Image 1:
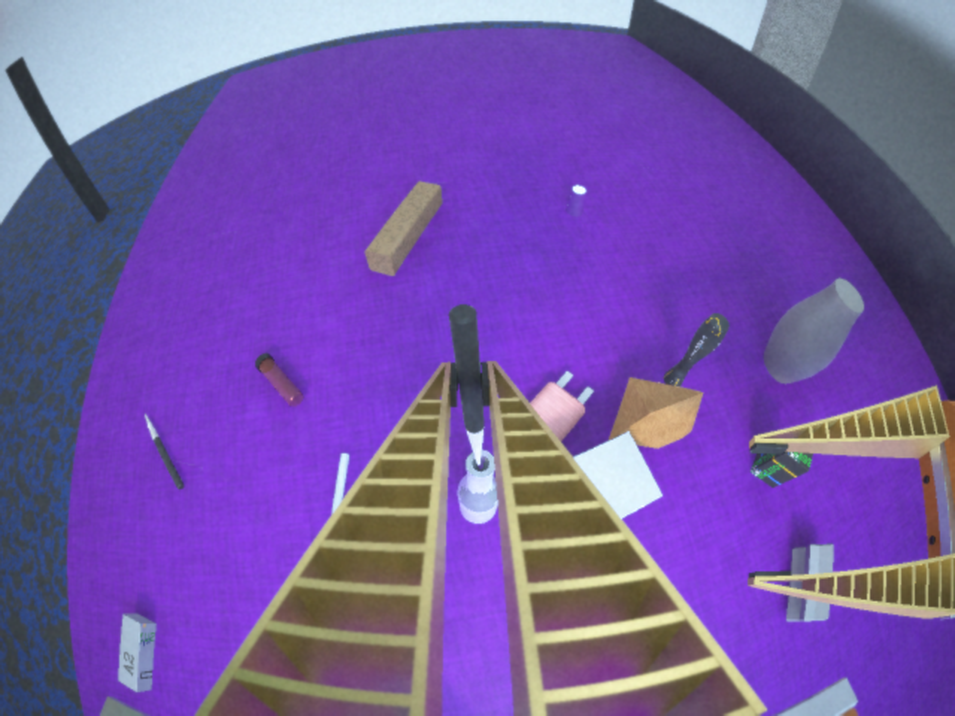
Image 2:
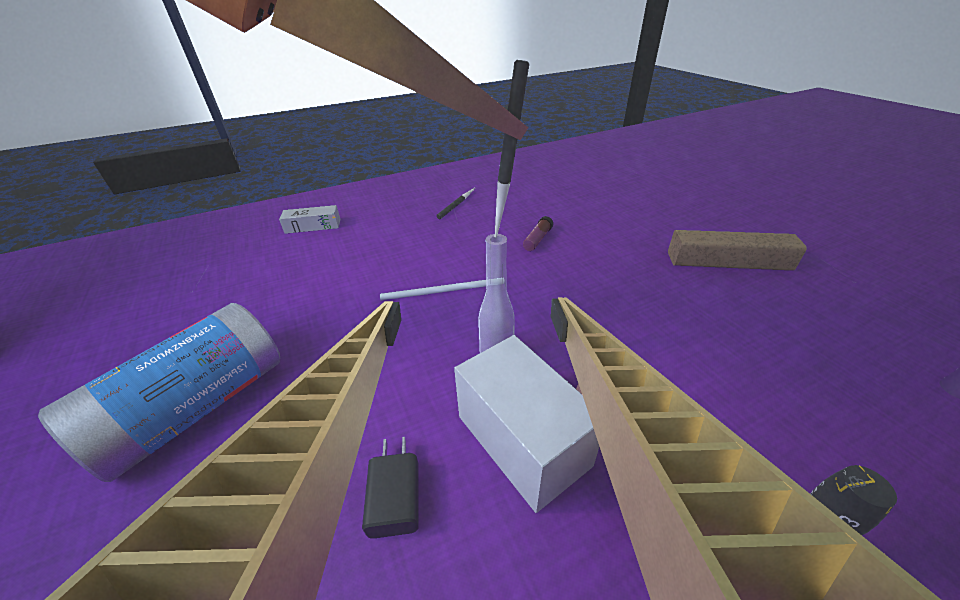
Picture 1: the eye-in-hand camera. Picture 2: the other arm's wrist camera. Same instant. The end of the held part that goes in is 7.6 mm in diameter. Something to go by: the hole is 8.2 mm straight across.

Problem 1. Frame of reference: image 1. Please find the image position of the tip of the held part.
[478, 463]
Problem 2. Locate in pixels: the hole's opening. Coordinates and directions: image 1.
[480, 463]
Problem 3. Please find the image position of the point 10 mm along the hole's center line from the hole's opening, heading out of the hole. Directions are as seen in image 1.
[481, 457]
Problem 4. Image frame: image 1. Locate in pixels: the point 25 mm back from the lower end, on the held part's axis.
[475, 438]
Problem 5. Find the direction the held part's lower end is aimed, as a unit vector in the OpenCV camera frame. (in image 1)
[0.06, 0.62, 0.78]
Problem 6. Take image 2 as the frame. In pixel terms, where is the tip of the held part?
[495, 236]
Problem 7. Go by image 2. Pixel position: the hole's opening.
[496, 239]
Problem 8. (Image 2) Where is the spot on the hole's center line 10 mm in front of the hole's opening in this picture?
[496, 225]
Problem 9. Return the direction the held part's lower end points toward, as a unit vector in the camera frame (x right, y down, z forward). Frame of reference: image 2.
[-0.11, 0.82, 0.56]
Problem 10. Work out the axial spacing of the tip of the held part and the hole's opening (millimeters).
1.3
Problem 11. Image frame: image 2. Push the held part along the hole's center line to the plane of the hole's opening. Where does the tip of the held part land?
[495, 238]
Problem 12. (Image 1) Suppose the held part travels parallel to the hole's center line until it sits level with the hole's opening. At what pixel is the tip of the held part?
[478, 463]
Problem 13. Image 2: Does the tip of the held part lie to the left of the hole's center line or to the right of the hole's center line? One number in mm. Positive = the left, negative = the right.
0.4
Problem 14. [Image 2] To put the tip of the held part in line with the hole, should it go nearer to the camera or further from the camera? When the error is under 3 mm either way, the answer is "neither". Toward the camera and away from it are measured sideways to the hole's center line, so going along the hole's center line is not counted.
neither
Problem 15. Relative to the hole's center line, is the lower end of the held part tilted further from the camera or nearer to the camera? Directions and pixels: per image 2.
Nearer
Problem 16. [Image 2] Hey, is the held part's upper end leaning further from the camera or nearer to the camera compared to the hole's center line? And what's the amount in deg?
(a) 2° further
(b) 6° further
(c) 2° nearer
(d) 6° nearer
b
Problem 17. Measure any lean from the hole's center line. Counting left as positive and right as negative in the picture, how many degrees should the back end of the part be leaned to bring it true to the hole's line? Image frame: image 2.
8°
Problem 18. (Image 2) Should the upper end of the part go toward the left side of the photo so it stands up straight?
Yes
